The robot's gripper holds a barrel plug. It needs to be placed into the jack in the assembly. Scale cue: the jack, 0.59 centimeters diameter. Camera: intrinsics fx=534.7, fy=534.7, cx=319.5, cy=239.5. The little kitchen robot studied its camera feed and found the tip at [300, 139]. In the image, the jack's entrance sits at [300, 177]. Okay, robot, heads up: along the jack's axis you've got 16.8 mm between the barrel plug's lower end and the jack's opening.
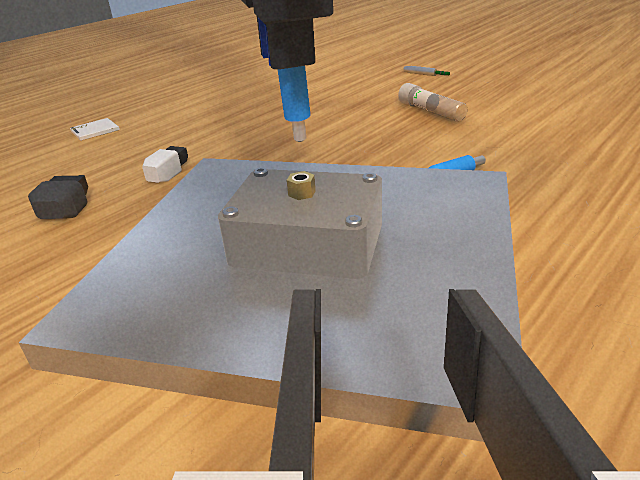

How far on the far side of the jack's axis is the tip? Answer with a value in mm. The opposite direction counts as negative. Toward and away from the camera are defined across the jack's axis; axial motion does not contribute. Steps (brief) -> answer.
Tip at [300, 139], jack at [300, 177]
Gap along the axis ≈ 16.8 mm
Pushed straight in, it lands at [303, 175]
Its miss has a component of 1.9 px to the far side
Scale that way ≈ 0.99 px/mm
Offset = 1.9 / 0.99 = 1.9 mm
Answer: 1.9
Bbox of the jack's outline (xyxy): [294, 174, 307, 180]
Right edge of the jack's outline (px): [307, 176]
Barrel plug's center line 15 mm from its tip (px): [296, 106]
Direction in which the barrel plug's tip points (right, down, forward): [0.09, 0.79, 0.60]
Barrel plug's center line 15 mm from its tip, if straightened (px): [297, 105]
